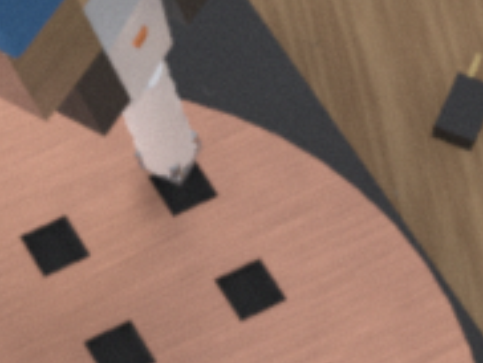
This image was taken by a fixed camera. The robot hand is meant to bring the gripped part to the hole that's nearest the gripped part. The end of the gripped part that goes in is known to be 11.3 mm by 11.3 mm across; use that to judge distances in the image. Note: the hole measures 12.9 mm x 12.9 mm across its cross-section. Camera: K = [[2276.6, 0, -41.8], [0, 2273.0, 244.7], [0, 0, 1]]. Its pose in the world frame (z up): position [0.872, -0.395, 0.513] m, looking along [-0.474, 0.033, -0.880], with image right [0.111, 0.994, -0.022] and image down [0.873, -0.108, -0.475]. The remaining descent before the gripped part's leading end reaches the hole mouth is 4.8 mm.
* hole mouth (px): (183, 186)
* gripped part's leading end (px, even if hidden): (172, 158)
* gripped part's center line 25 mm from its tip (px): (153, 112)
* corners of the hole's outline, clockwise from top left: (147, 176), (193, 155), (219, 195), (173, 217)
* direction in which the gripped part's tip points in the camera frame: [0.26, 0.40, 0.88]
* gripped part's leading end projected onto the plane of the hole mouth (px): (171, 168)

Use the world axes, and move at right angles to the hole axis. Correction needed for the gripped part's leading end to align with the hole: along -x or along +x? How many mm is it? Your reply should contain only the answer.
5 mm +x

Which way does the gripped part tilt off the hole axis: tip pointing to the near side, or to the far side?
far side

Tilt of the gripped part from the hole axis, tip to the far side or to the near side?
far side

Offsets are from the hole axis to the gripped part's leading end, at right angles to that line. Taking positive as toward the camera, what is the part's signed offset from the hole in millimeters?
-5 mm

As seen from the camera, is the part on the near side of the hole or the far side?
far

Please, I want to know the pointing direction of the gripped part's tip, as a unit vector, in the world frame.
[-0.04, 0.25, -0.97]

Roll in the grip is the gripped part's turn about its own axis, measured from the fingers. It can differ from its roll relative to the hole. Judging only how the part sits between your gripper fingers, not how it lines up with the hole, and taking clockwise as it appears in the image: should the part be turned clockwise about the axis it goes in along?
Yes

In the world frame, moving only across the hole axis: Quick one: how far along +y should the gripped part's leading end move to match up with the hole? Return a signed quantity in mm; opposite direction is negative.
2

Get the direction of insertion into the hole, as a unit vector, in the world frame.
[0.00, 0.00, -1.00]

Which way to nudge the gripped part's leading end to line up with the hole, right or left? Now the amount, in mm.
4 mm right

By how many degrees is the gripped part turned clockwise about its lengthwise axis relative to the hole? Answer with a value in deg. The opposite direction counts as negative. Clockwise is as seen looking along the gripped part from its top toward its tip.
-31.0

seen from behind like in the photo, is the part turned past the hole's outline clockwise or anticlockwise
anticlockwise
